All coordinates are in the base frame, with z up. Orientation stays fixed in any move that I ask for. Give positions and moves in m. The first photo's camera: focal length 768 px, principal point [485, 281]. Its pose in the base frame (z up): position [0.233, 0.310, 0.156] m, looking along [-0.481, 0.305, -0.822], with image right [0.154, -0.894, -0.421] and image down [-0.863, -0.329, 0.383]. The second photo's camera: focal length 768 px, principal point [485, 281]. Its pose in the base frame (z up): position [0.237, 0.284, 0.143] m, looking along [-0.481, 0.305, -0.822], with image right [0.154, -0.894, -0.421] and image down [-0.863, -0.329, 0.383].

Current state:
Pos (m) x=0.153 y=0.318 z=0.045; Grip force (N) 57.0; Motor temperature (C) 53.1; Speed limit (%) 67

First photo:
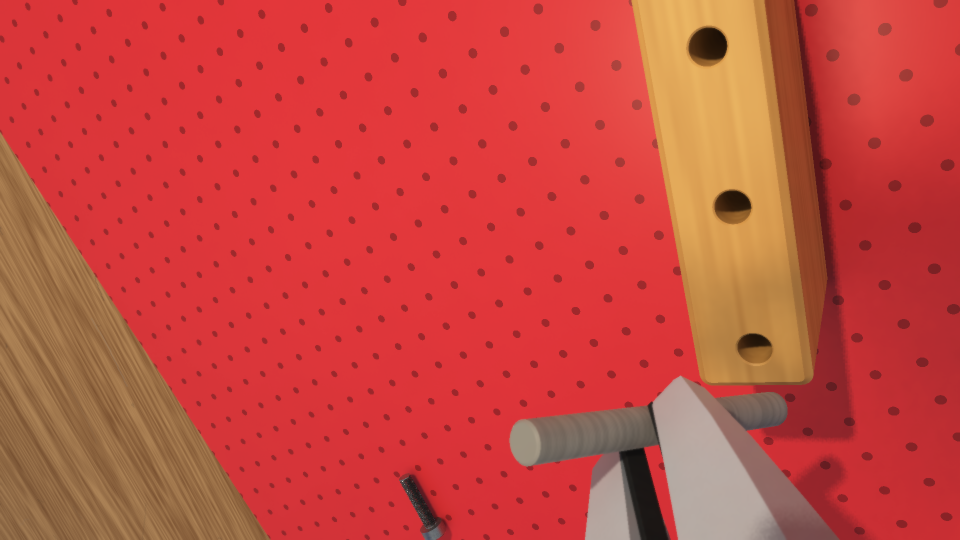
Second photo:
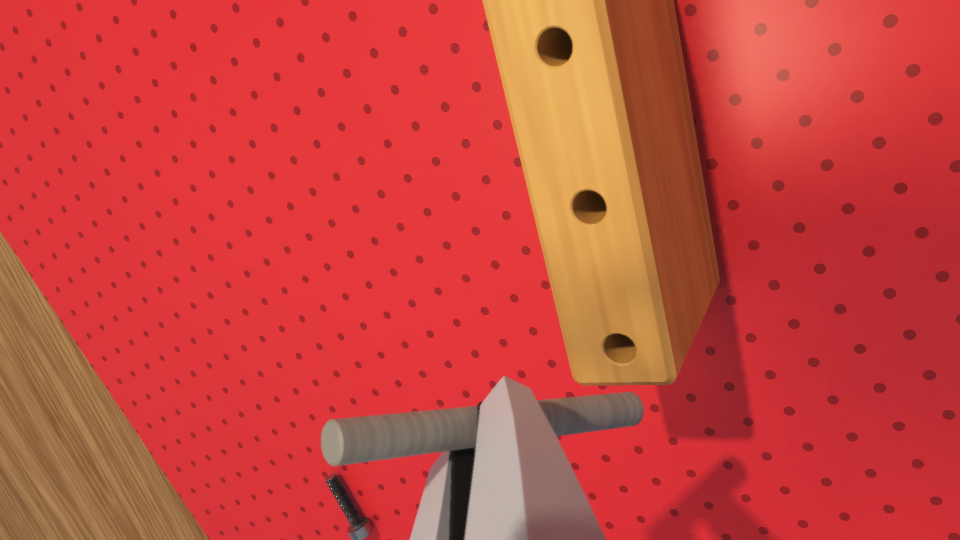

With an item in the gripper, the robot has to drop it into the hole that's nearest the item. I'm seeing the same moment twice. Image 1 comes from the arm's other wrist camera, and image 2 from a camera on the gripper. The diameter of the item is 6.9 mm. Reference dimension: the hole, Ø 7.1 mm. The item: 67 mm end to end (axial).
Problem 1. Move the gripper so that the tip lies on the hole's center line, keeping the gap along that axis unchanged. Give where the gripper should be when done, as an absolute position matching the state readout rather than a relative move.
x=0.159 y=0.325 z=0.045
